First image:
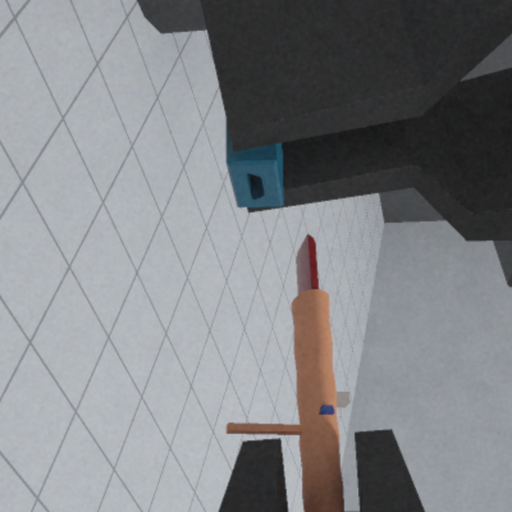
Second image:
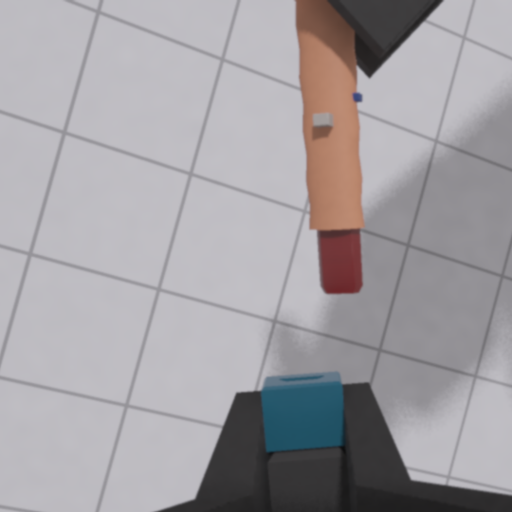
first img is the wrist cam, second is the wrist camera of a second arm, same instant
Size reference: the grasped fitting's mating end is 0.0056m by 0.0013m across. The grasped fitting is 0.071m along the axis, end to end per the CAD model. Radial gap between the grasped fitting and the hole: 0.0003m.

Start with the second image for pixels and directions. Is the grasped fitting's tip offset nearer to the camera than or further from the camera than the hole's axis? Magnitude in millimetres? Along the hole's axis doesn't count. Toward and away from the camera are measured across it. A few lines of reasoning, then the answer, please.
The second image: tip at [340, 293], hole at [301, 378]
The first image: tip at [306, 243], hole at [255, 186]
Let g be the gap along the axis, d the offset away from the second image's camera, and s the offset to the right in the second image
s ≈ 5.9 mm
In the second image it looks 10.2 mm out along the axis: 0.97 g + 0.24 d - 0.01 s = 10.2
In the first image it looks 6.1 mm across the axis (right is positive): -0.99 d - 0.11 s = 6.1
Solving: g = 12.3 mm, d = -6.8 mm
So: 6.8 mm nearer

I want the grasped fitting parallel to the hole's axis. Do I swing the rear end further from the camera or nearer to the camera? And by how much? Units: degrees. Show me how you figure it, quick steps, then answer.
Tip at [340, 293]
30 mm back along its center line: [325, 33]
If it were straight, that would be at [324, 36]
The difference has a component of 2.6 px nearer to the camera
At about 2.56 px/mm, that's 2.6 / 2.56 = 1.0 mm
Its rear end leans asin(1.0 / 30) = 2° that way, so its tip points further from the camera
So: 2° further

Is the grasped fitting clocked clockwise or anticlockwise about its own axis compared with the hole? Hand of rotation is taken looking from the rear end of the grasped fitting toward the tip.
clockwise
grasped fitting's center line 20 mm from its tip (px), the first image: [316, 396]
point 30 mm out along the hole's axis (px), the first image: [256, 397]
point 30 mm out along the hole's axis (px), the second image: [284, 154]
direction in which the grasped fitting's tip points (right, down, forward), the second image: [0.05, 0.97, 0.22]
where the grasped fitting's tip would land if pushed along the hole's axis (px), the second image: [346, 388]
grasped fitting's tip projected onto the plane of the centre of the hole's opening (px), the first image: [303, 159]

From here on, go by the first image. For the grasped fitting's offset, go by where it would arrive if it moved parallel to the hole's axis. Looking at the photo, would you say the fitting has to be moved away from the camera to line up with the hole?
Yes

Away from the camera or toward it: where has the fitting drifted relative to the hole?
Toward it
